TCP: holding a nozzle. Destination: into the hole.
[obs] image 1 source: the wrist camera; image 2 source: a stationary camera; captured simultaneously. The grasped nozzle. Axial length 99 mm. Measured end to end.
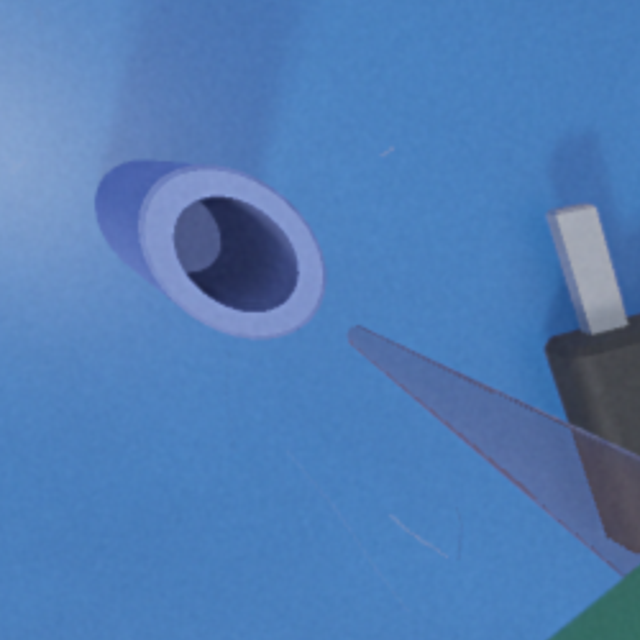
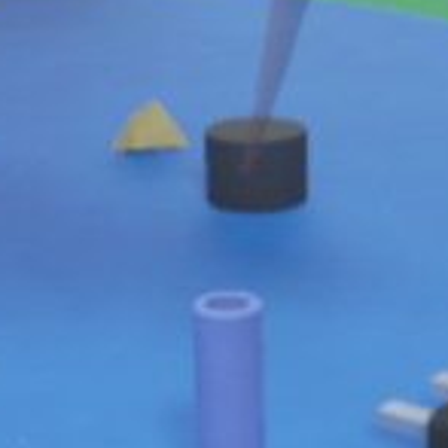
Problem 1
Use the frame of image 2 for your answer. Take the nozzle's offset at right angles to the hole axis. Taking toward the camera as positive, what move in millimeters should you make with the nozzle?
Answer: -1 mm

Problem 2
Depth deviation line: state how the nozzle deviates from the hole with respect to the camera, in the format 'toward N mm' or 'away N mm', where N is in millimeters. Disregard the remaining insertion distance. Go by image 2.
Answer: toward 1 mm

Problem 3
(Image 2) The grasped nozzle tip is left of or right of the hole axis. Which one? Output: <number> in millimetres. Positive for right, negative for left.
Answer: 4

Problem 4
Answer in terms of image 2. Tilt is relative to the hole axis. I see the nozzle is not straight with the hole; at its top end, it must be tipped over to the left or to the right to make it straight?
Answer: It must be tipped to the left.

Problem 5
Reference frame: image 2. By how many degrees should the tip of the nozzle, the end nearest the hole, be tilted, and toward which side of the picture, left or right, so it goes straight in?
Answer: 15° to the right

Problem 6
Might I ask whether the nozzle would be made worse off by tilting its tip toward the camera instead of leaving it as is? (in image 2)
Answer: No

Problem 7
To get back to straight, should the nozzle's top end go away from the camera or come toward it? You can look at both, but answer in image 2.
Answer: Away
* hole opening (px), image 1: (238, 256)
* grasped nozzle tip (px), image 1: (358, 337)
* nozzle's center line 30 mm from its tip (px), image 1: (586, 484)
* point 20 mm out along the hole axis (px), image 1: (282, 274)
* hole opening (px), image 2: (227, 303)
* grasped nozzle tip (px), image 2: (246, 172)
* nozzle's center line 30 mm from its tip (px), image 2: (281, 32)
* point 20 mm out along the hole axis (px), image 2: (225, 210)
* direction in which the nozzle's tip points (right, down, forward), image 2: [-0.25, 0.93, 0.28]
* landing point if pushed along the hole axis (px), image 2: (248, 304)
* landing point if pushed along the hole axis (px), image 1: (283, 299)

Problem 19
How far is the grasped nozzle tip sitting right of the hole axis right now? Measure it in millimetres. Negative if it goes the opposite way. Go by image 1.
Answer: 2

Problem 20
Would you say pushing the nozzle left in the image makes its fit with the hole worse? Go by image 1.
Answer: No
